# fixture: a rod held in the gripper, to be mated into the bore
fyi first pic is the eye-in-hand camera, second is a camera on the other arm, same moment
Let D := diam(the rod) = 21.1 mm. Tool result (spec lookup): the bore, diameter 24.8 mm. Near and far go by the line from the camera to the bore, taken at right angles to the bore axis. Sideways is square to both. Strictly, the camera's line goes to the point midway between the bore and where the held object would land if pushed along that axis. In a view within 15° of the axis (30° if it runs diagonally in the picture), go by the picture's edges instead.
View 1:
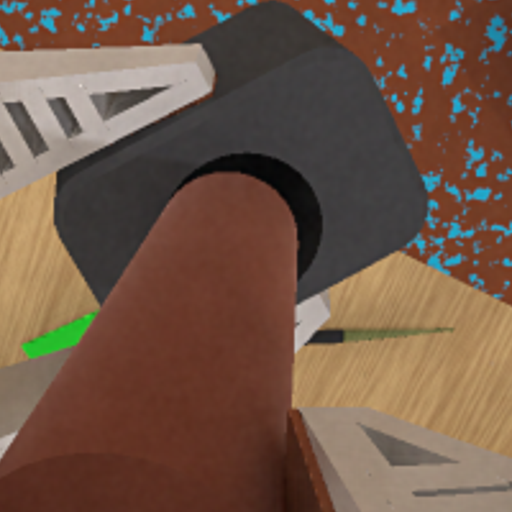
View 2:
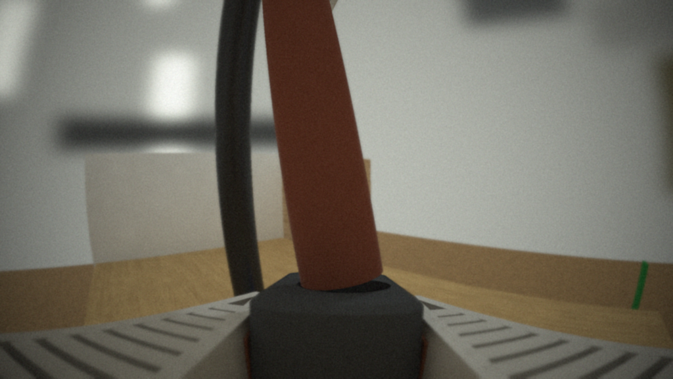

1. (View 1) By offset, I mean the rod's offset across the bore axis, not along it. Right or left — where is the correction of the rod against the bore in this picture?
Right
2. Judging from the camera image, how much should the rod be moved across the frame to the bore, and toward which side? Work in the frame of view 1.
3 mm toward the right
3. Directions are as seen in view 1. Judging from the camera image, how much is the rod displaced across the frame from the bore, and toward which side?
3 mm toward the left
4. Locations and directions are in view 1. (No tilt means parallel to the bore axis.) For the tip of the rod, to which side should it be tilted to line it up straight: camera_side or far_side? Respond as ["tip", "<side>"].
["tip", "camera_side"]
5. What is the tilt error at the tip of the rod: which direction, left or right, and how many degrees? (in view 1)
Right, 8°
